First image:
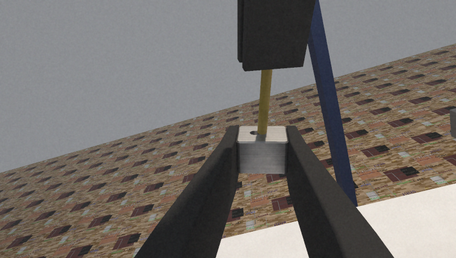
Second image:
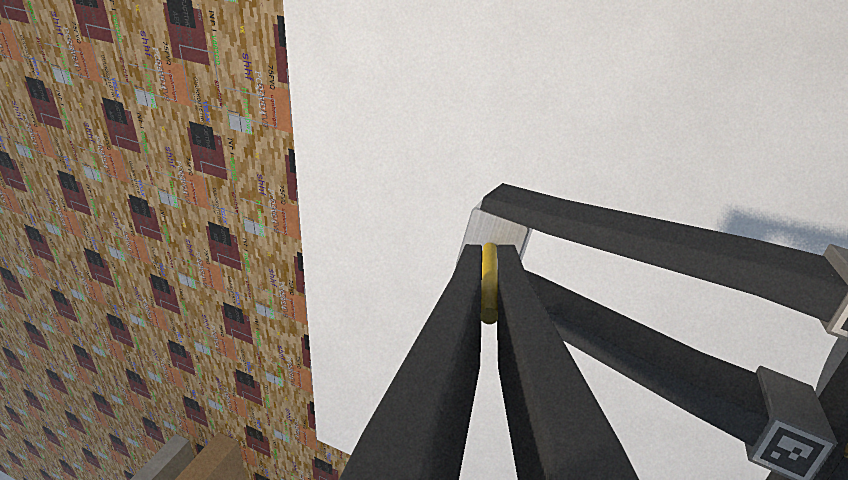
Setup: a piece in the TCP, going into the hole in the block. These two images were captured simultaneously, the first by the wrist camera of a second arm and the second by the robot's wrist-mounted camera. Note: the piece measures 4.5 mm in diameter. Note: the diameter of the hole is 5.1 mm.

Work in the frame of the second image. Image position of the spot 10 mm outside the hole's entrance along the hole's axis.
(479, 267)
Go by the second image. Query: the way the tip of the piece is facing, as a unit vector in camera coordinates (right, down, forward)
[0.11, -0.30, 0.95]
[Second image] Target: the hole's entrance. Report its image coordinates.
(486, 256)
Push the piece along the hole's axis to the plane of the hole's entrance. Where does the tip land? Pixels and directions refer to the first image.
(262, 133)
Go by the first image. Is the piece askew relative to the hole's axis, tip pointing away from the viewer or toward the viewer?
away
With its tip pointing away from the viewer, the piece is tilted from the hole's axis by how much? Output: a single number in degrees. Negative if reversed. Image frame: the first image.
12
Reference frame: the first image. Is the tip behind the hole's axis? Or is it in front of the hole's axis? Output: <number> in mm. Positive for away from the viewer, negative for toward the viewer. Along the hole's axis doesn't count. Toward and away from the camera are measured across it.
-0.3
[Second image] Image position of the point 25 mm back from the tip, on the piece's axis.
(489, 276)
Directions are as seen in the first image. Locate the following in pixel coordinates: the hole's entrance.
(255, 132)
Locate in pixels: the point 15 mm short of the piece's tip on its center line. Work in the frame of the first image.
(264, 104)
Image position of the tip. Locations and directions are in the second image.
(489, 248)
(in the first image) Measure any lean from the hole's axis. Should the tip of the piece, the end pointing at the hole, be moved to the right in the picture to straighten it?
Yes
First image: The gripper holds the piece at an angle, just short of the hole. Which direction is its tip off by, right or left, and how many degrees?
Left, 3 degrees
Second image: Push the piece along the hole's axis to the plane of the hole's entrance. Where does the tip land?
(490, 248)
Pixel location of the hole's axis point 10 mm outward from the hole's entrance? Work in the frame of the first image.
(254, 112)
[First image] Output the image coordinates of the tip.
(262, 131)
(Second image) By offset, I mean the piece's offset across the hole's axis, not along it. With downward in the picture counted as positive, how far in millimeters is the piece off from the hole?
-3.1 mm
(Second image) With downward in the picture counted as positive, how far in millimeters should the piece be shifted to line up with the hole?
+3.1 mm
